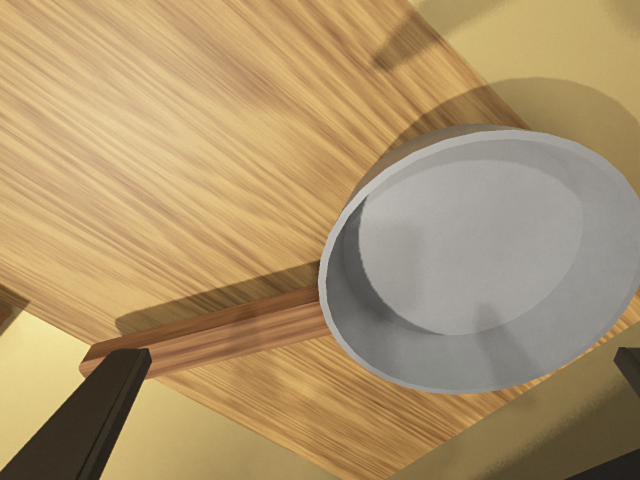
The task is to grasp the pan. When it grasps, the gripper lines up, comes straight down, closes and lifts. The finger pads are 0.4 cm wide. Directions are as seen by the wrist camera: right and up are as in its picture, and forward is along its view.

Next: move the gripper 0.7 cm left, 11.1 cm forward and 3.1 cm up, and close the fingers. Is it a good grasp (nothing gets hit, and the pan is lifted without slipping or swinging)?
No

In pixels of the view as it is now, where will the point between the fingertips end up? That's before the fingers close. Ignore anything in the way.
(334, 229)

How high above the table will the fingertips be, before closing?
1.7 cm

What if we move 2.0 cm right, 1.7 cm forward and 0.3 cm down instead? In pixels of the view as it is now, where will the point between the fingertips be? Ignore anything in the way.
(446, 347)

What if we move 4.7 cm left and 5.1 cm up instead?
(174, 130)

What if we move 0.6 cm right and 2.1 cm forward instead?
(390, 335)

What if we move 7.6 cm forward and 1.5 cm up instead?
(354, 268)

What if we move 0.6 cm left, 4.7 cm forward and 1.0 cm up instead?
(344, 287)

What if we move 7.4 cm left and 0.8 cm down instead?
(56, 386)

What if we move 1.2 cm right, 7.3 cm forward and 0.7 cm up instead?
(387, 290)
